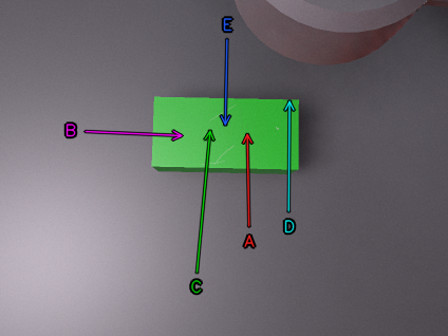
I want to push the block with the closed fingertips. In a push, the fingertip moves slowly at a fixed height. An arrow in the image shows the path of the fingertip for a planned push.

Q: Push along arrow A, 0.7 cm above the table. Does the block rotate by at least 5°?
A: Yes.
